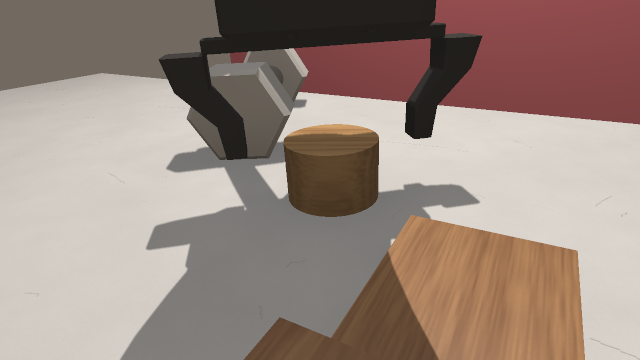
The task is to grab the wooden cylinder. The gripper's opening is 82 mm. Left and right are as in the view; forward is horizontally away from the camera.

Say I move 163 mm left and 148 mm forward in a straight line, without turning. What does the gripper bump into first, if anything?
The dumbbell
